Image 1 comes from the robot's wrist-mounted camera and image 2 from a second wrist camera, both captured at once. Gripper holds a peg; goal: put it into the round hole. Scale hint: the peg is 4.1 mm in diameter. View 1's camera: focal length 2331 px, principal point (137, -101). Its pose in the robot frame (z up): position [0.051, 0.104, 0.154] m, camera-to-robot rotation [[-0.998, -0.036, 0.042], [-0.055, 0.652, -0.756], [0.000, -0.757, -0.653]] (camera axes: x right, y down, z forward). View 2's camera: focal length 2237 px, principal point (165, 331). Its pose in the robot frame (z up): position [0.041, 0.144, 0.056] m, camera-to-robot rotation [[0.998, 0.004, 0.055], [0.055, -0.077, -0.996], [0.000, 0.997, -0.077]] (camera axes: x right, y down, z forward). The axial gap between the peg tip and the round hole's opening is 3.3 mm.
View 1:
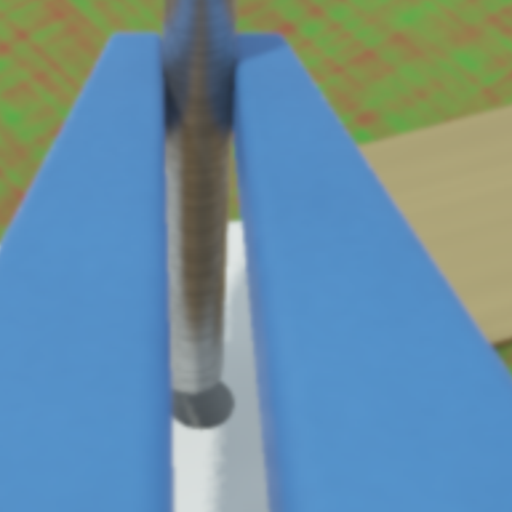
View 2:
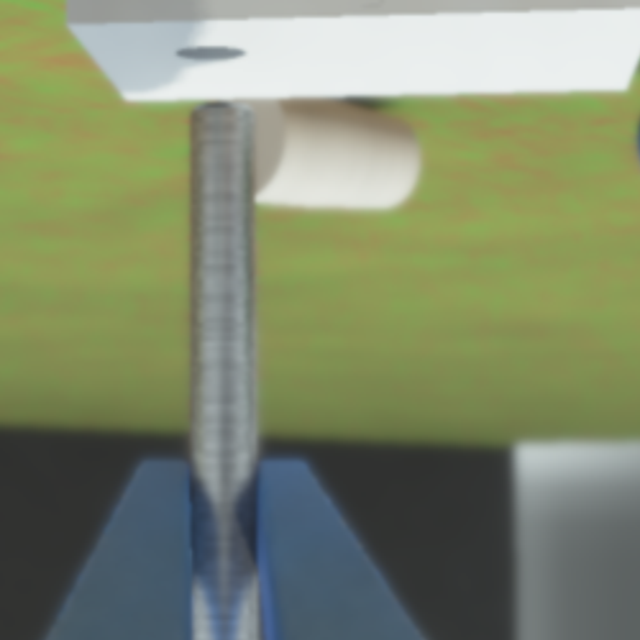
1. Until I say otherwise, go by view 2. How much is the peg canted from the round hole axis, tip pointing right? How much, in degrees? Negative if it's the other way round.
0.0
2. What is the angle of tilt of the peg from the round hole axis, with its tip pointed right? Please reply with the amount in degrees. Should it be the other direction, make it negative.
0.0
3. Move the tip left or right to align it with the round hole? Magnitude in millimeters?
left, 0.7 mm
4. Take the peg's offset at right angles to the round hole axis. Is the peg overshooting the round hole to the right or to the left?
right
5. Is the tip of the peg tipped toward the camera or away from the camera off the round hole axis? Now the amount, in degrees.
0.0°
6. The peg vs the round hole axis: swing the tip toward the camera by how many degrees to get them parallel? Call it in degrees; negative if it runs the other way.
0.0
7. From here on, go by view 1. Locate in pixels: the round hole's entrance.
(201, 402)
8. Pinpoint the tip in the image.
(191, 371)
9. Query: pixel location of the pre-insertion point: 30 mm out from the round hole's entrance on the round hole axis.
(210, 80)
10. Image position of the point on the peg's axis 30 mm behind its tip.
(199, 39)
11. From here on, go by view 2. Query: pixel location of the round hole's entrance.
(211, 53)
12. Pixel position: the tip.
(222, 106)
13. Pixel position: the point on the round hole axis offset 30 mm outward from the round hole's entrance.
(212, 546)
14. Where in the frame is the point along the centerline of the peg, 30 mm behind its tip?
(223, 600)
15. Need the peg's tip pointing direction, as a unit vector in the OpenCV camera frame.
[0.00, -1.00, 0.08]
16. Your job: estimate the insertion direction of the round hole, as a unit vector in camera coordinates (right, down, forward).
[0.00, -1.00, 0.08]
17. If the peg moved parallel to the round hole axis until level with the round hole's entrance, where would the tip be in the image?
(222, 53)
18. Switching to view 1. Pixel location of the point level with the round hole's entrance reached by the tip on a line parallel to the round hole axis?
(190, 402)
